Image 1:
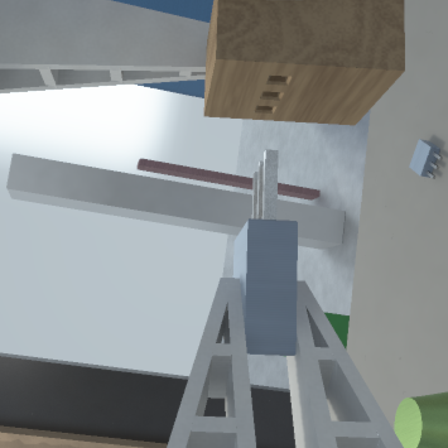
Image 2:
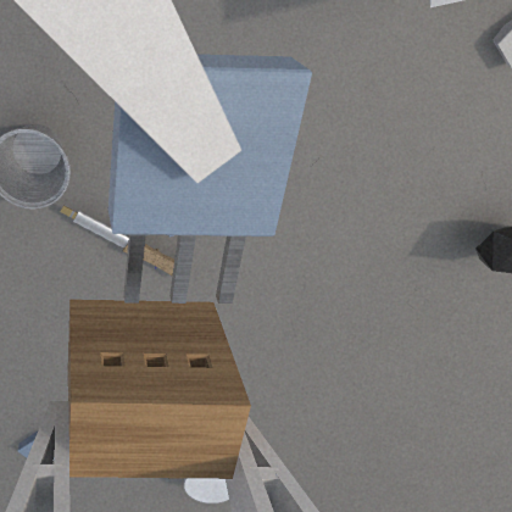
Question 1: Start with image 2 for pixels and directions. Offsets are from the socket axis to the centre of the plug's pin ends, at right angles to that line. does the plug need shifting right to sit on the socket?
no
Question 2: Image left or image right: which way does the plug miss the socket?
Image right
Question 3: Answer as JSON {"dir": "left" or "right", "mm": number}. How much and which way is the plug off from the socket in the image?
{"dir": "right", "mm": 2.3}
